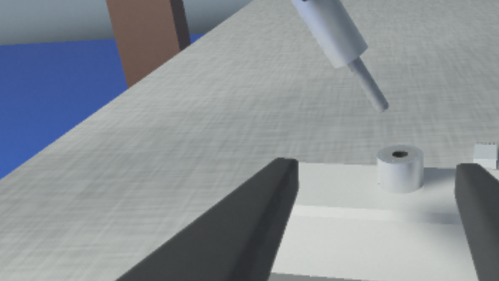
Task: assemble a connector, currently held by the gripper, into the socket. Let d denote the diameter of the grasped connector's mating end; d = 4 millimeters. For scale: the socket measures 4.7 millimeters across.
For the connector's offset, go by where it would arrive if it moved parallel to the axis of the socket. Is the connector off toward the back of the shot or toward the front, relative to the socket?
Toward the back

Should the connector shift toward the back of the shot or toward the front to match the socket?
Toward the front

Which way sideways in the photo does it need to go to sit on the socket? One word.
right

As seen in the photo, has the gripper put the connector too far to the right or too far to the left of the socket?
It has put it too far to the left.

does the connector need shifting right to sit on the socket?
yes

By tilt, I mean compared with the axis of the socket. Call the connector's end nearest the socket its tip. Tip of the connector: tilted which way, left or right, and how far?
28° to the right

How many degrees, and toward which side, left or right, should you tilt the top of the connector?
28 degrees, right

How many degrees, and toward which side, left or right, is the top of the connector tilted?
28 degrees, left
